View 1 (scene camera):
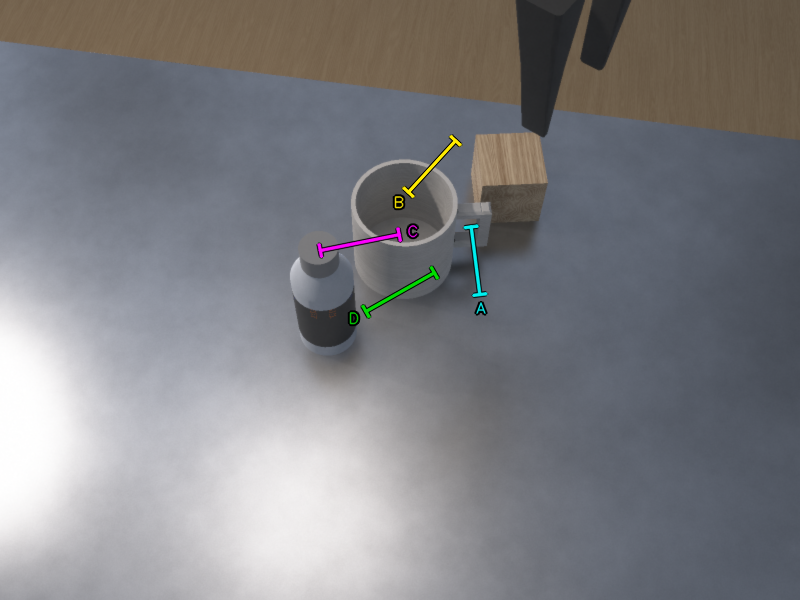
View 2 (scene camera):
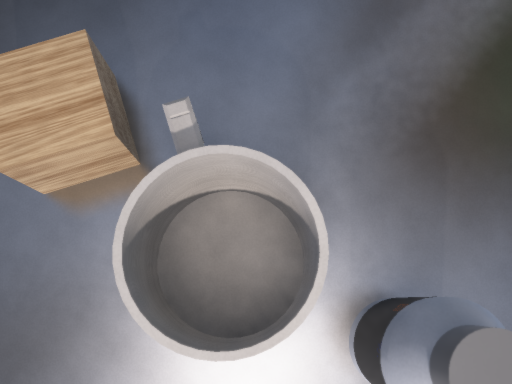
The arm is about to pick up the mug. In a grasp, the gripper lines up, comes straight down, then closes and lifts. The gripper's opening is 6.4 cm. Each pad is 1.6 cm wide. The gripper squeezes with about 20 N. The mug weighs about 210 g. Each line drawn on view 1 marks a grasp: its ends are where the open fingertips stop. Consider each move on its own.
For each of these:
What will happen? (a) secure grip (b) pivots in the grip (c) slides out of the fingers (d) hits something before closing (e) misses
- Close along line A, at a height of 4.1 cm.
d
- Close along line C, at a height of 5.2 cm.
a
